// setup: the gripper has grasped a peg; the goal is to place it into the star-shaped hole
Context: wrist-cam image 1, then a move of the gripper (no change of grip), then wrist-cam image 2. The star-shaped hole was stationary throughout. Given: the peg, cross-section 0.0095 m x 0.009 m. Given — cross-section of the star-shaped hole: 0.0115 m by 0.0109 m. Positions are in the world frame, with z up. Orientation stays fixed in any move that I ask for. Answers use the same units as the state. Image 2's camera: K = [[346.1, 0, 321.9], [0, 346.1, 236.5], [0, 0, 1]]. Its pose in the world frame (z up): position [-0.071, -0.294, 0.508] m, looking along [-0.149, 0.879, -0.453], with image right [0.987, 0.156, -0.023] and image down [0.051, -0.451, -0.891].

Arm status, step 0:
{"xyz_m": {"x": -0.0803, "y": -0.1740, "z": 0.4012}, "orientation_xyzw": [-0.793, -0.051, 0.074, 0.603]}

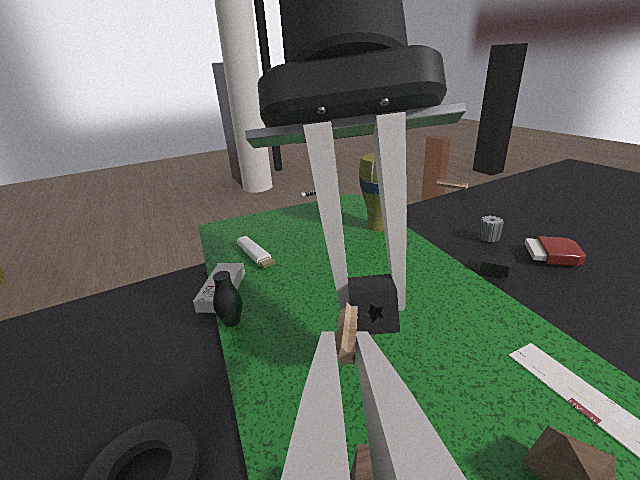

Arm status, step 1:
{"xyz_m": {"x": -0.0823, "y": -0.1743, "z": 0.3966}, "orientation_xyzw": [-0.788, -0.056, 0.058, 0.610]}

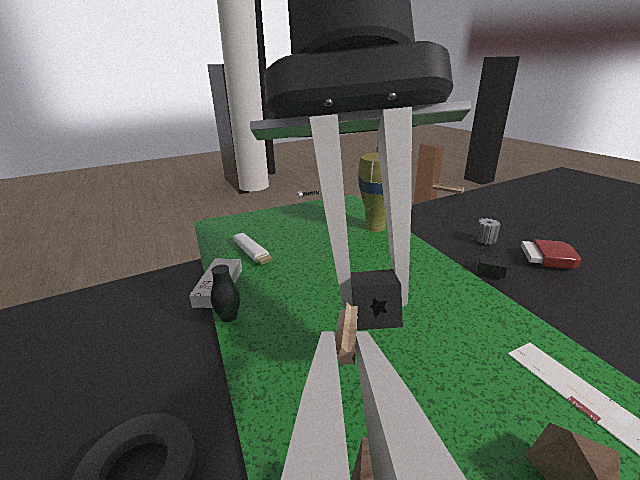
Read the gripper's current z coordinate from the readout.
0.3966 m

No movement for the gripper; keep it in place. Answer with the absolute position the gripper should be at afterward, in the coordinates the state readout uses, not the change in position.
{"x": -0.0823, "y": -0.1743, "z": 0.3966}

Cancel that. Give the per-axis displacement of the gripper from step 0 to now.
{"x": -0.0020, "y": -0.0003, "z": -0.0046}
